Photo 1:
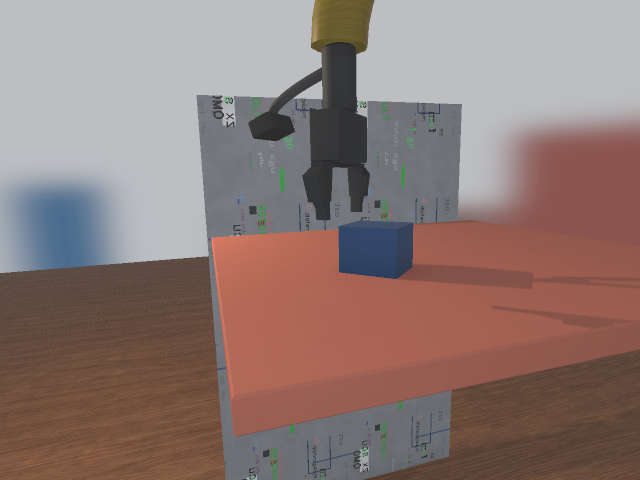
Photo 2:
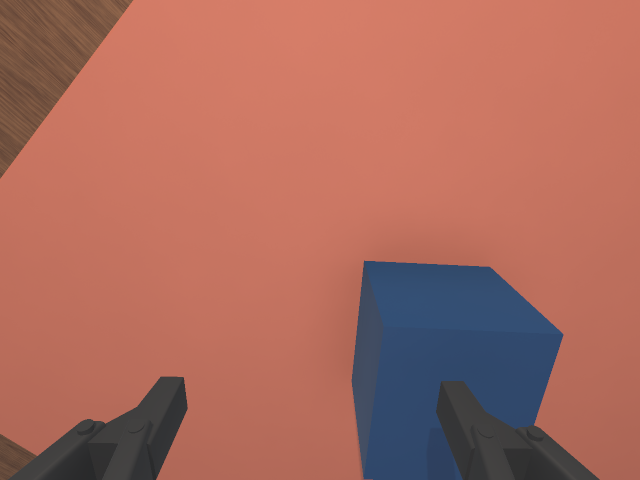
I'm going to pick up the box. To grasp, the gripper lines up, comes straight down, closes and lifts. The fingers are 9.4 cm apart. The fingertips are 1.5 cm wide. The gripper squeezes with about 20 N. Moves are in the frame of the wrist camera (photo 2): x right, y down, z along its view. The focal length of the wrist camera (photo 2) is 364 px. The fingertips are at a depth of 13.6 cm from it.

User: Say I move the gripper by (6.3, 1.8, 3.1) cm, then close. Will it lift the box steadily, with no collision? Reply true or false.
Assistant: true

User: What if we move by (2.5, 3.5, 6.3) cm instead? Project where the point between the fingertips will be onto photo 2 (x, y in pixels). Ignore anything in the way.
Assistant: (360, 410)

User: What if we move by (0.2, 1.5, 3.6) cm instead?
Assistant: (319, 394)

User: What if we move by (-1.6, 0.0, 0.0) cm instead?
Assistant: (270, 395)
